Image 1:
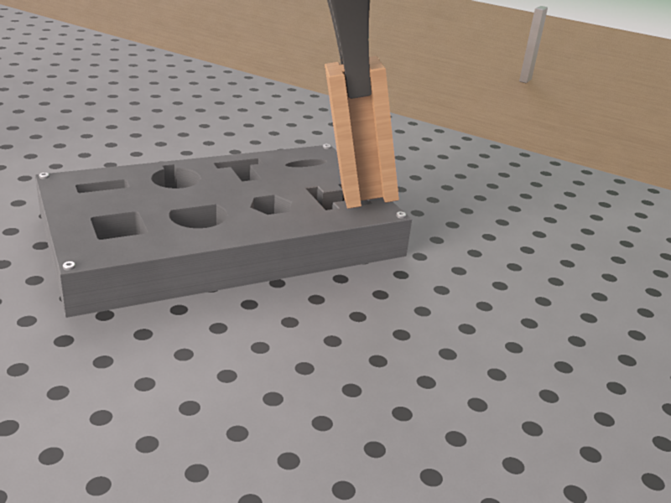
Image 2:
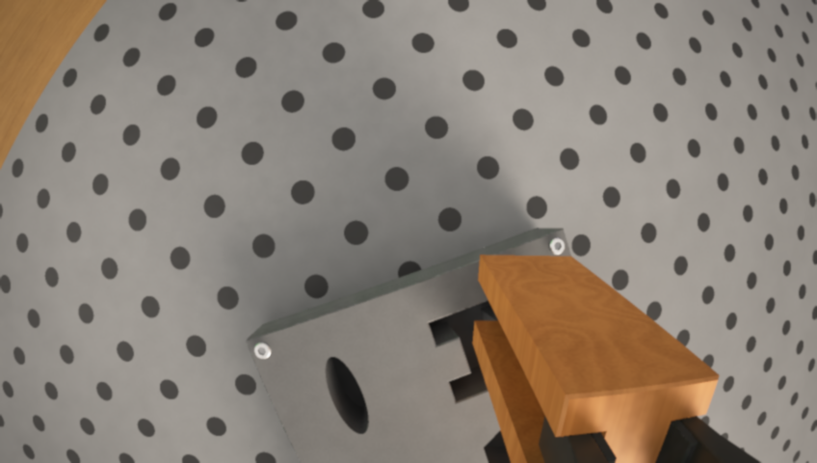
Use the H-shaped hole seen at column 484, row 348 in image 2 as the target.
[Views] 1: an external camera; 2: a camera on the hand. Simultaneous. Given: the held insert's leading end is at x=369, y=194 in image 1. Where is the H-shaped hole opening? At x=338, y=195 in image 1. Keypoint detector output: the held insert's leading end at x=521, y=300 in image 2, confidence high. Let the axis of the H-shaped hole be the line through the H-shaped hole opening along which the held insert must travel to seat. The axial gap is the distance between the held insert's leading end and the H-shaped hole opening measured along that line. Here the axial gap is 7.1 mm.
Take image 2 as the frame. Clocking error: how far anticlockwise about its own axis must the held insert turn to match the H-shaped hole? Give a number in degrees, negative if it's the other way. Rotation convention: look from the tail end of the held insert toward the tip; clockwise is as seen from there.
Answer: +20
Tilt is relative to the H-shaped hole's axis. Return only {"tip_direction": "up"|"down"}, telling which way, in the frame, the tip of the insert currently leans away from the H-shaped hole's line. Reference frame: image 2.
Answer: {"tip_direction": "up"}
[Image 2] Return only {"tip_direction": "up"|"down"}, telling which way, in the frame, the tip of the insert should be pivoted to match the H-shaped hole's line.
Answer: {"tip_direction": "down"}
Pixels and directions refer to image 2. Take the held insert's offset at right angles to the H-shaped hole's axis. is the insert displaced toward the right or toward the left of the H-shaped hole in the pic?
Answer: toward the right
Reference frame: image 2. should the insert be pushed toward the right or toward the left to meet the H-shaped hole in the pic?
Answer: toward the left
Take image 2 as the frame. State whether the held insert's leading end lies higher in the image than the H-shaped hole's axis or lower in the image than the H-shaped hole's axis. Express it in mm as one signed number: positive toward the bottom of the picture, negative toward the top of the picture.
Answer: -19.7
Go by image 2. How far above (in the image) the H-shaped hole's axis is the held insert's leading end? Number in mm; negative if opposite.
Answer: +19.7
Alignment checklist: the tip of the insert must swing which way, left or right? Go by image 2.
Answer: left
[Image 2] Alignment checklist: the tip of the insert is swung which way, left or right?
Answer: right
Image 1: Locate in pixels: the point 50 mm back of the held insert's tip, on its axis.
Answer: x=361, y=124
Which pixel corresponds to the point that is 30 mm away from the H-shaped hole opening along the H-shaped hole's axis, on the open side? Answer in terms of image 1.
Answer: x=342, y=155
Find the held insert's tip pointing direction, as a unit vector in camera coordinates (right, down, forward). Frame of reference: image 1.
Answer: [0.13, 0.88, 0.46]
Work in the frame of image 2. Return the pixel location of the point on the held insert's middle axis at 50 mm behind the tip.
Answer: x=567, y=367
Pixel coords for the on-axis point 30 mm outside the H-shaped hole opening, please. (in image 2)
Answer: x=508, y=372
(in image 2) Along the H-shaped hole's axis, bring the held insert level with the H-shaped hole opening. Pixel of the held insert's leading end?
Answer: x=515, y=297
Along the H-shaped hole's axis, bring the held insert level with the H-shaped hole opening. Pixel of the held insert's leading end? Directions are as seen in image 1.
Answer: x=368, y=204
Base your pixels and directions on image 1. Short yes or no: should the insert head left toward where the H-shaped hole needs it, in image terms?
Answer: Yes
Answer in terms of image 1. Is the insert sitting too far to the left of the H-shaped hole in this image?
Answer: No
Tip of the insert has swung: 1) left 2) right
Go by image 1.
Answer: 2
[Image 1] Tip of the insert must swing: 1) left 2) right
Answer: 1
